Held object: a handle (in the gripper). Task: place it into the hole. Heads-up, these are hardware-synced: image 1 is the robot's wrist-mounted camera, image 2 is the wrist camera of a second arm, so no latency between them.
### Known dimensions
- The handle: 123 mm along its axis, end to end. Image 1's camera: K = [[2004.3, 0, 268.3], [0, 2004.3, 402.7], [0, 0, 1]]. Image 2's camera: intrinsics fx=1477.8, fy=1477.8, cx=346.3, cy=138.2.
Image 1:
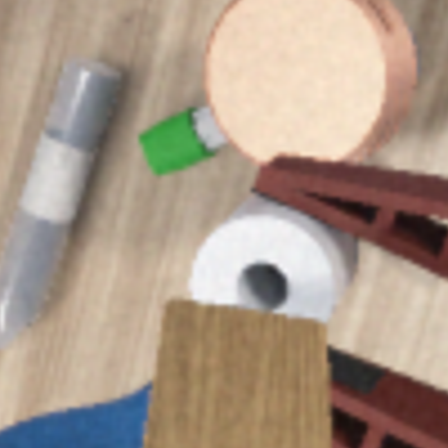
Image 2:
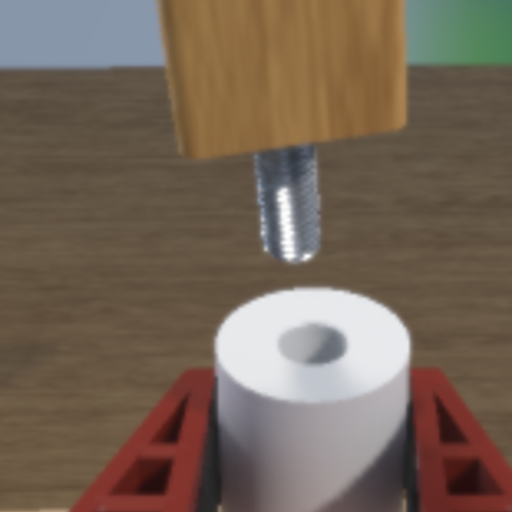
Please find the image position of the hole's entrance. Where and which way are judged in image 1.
(262, 288)

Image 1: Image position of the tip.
(238, 322)

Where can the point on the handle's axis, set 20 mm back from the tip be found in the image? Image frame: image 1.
(235, 379)

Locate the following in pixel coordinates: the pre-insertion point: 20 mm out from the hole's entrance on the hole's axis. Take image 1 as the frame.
(234, 323)

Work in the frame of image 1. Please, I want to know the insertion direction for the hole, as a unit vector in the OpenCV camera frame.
[0.18, -0.29, 0.94]

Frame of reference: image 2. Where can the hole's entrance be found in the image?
(312, 342)

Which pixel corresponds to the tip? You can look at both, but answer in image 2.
(292, 244)

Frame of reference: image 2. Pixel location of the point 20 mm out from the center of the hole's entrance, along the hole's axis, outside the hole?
(313, 177)

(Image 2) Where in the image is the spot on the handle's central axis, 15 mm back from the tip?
(283, 130)

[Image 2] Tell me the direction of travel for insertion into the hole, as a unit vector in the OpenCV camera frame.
[-0.01, 0.89, 0.46]

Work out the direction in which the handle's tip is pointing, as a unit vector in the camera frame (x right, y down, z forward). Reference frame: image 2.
[0.04, 0.77, 0.63]

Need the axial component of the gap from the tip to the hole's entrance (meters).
0.012

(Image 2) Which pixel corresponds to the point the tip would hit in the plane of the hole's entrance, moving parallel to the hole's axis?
(292, 340)

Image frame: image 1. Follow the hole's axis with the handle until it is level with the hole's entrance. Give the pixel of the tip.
(255, 301)

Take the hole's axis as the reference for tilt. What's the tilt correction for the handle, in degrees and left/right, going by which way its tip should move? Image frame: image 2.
3° left

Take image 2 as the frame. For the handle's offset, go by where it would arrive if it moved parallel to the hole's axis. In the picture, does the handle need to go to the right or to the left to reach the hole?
It needs to go to the right.

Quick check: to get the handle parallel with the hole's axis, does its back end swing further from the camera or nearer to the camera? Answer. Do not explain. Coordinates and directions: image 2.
further

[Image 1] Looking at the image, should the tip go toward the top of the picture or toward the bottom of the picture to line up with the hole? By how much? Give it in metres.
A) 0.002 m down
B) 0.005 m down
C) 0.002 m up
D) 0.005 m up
C
